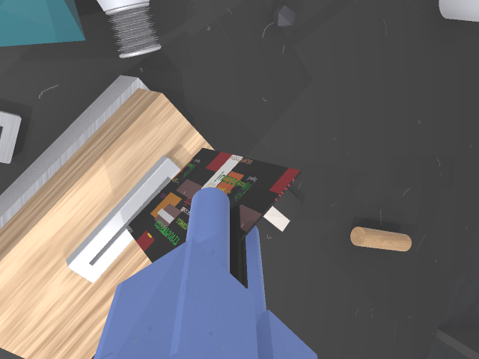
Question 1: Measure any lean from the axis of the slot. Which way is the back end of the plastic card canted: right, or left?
It's canted left.
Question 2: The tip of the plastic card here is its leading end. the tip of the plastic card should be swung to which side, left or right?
left
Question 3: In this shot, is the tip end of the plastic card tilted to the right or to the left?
It's tilted to the right.
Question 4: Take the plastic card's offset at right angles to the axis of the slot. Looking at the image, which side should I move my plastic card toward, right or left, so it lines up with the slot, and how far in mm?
Left, 17.5 mm
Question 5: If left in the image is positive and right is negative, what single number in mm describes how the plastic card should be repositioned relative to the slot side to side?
+17.5 mm
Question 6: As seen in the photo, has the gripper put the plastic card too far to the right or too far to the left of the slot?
It has put it too far to the right.
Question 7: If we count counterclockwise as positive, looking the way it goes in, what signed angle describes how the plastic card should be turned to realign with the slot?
2°
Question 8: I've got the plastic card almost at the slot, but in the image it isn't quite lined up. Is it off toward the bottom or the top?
top
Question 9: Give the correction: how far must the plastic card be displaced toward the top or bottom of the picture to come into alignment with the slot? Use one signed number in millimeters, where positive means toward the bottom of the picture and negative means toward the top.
+14.6 mm
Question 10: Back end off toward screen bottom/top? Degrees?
Toward screen top, 6°
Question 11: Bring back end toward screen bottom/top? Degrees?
Toward screen bottom, 6°
